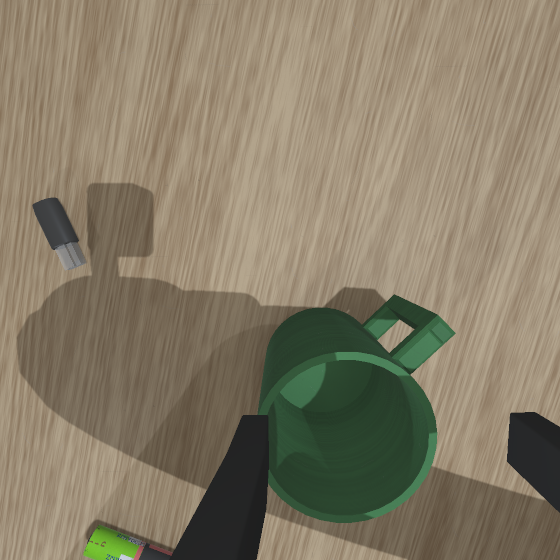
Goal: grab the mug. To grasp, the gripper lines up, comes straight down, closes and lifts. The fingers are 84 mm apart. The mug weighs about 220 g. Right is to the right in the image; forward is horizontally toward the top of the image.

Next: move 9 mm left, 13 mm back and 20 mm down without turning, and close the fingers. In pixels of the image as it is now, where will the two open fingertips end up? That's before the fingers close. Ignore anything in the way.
(247, 440) and (450, 438)

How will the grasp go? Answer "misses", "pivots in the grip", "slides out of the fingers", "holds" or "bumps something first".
misses
